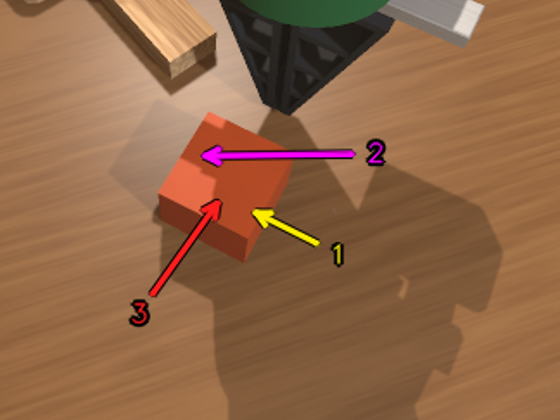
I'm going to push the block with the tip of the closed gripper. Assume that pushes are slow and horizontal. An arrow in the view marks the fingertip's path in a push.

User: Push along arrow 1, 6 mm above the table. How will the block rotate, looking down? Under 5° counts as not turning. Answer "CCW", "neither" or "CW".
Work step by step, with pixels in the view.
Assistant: The push goes from (316, 243) to (256, 212).
In the view, it goes mostly left.
The center of mass is at (226, 188). Projected to the push's height, it's at (225, 196).
The push's line passes through the center of mass.
Pushing left, through the center of mass, slides it with almost no turn.
Answer: neither
